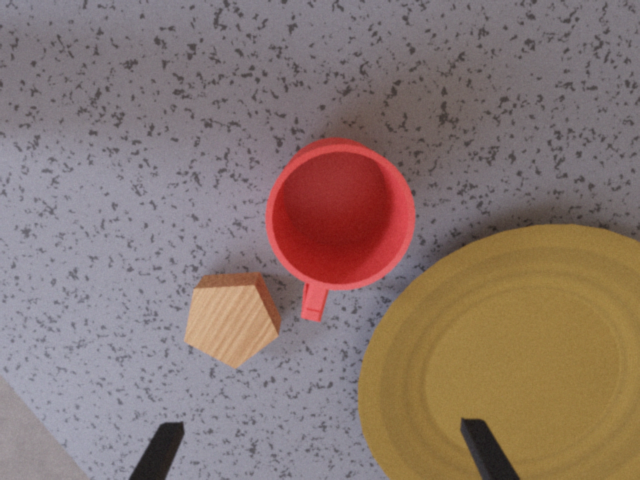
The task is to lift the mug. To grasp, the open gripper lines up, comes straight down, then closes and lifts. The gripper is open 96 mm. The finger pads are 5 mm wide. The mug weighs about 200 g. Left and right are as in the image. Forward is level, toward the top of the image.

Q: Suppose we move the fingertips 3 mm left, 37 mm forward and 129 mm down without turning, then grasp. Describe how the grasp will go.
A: A finger hits the mug on the way in.
